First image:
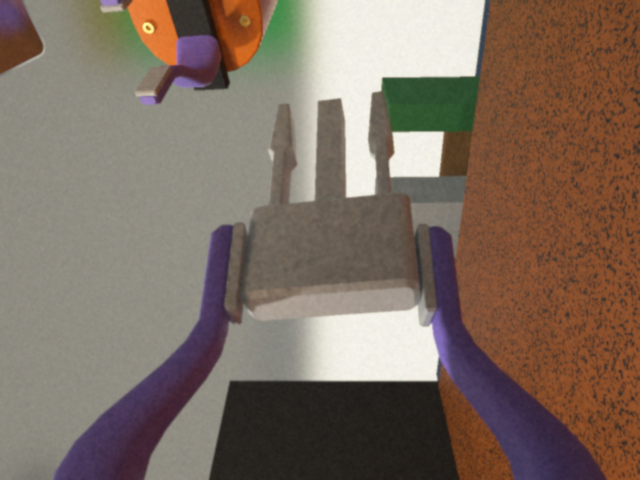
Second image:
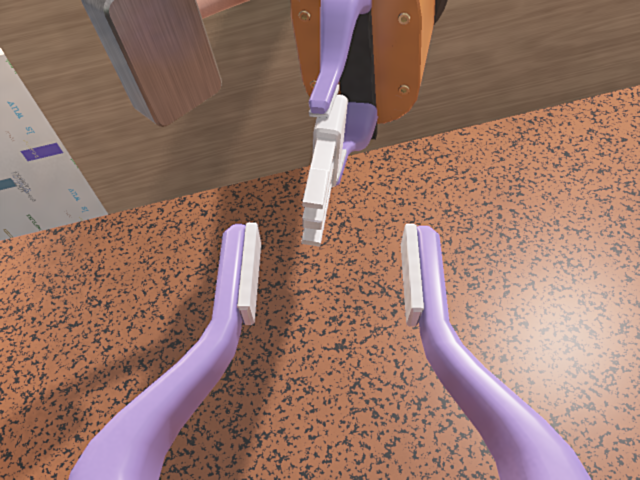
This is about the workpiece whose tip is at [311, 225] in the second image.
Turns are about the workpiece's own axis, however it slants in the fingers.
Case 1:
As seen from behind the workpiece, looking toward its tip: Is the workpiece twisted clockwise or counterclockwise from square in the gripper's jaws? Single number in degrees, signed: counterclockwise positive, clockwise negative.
10
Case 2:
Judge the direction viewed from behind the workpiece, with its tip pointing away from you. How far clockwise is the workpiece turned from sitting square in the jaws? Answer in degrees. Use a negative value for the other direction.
-10
